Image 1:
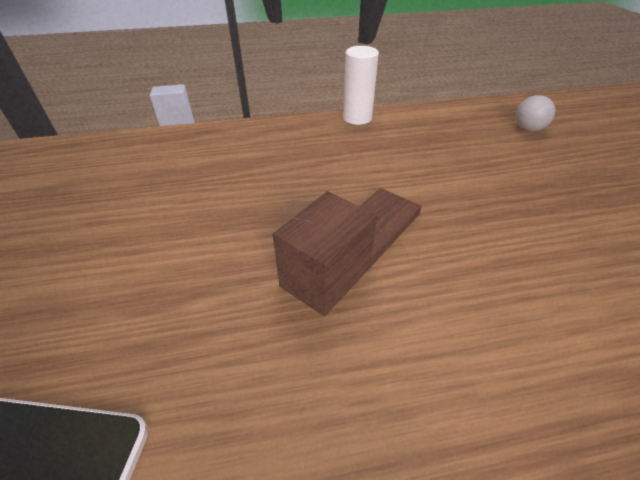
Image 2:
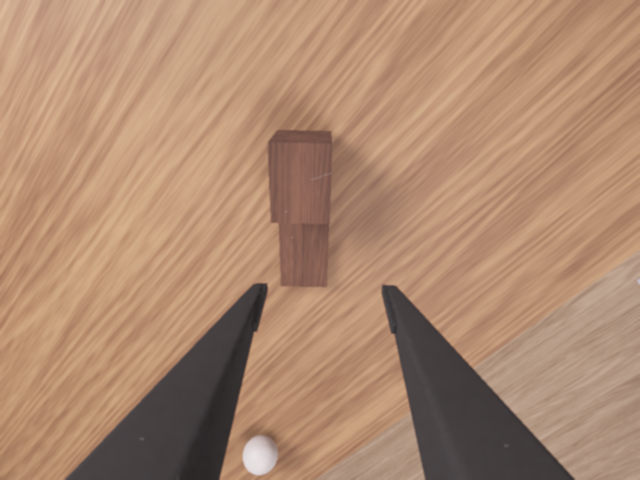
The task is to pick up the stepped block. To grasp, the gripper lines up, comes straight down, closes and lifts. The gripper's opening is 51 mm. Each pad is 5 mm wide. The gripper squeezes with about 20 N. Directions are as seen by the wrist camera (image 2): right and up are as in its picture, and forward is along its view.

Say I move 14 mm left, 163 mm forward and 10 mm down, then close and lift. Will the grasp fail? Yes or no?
Yes
